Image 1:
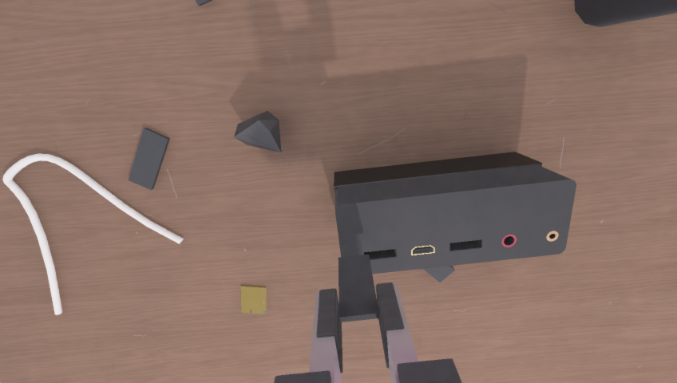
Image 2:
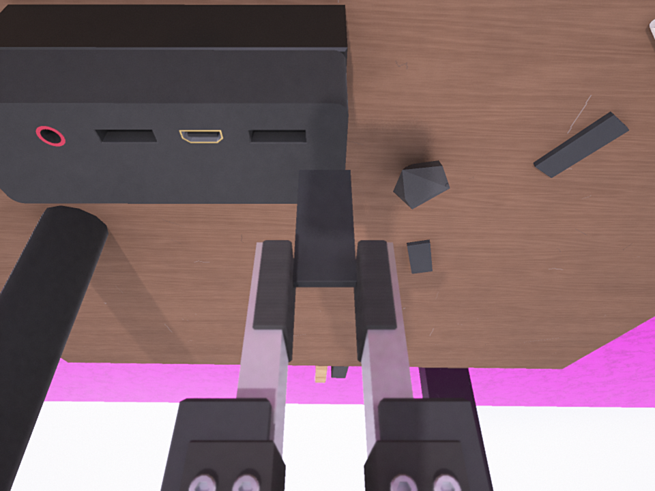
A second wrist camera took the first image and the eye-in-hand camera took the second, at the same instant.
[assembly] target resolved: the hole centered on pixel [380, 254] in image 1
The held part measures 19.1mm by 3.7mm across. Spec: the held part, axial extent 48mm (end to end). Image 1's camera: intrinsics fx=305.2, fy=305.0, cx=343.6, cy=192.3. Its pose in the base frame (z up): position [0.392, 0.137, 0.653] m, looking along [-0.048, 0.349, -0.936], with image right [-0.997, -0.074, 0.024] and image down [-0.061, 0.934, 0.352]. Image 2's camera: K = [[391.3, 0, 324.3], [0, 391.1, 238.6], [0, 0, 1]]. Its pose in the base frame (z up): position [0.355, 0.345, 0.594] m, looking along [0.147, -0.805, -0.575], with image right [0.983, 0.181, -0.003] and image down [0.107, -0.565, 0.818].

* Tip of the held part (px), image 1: (353, 258)
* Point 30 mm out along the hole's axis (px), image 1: (387, 282)
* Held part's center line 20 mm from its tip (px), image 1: (355, 279)
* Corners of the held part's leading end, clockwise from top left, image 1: (338, 257), (368, 254), (369, 259), (338, 262)
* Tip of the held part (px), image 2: (324, 173)
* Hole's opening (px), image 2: (277, 136)
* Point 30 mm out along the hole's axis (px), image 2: (271, 196)
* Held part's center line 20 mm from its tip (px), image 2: (324, 213)
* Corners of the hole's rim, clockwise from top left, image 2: (248, 130), (305, 130), (306, 142), (250, 142)
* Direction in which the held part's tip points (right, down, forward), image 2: [0.00, -0.79, 0.61]
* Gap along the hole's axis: 12 mm
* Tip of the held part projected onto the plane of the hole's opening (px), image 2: (324, 151)
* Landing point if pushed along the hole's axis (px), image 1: (352, 248)
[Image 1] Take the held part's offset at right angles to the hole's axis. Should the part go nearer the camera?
No
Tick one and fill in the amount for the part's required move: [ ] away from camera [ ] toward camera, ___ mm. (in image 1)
Away from camera, 8 mm
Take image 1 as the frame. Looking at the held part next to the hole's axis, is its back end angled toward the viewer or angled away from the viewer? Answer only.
Away
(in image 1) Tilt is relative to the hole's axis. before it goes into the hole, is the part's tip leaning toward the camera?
yes
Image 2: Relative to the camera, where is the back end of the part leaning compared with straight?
Toward the camera
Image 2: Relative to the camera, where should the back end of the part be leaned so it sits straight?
Away from the camera
